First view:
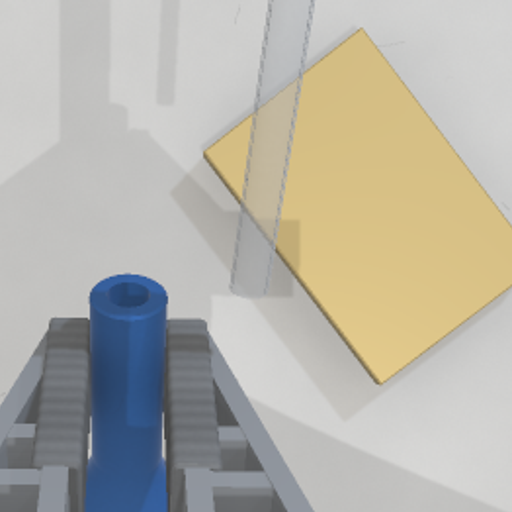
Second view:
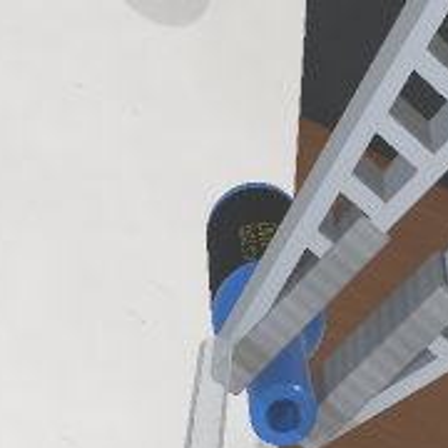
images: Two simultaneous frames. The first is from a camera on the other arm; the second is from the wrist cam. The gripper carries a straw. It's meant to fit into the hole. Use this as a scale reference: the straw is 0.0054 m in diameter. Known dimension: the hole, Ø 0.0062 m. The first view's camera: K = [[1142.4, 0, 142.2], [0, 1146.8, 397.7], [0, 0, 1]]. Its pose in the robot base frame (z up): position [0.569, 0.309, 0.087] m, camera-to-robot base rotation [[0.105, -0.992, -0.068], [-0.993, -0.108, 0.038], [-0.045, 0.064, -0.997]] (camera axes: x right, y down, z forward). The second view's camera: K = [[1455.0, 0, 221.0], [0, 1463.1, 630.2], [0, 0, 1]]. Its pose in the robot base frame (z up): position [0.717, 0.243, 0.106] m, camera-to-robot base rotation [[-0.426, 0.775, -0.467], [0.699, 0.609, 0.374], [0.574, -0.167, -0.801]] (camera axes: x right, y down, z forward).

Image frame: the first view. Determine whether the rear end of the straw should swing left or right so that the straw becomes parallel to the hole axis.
left
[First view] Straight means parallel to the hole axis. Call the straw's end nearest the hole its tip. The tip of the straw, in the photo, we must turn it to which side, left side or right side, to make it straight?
right
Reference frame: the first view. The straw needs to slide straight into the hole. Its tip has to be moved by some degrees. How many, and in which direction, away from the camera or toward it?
3 degrees, away from the camera.
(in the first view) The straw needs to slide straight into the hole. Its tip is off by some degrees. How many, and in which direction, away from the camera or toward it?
3 degrees, toward the camera.
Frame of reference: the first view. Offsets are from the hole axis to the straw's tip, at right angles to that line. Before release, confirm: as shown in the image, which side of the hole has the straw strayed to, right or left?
Right
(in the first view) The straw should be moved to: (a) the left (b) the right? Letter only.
a
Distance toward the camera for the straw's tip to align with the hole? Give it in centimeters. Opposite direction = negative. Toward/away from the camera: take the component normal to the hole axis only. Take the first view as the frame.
-0.13
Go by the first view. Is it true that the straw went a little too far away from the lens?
No
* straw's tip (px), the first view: (248, 288)
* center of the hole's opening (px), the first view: (128, 294)
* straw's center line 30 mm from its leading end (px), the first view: (279, 81)
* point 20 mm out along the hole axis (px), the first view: (130, 169)
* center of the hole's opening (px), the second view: (283, 416)
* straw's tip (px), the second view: (215, 351)
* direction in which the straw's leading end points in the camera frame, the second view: [0.04, -0.55, 0.83]
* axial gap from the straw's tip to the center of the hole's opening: 0.30 cm
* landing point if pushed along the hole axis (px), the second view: (214, 344)
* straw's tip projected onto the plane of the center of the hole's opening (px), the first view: (247, 306)
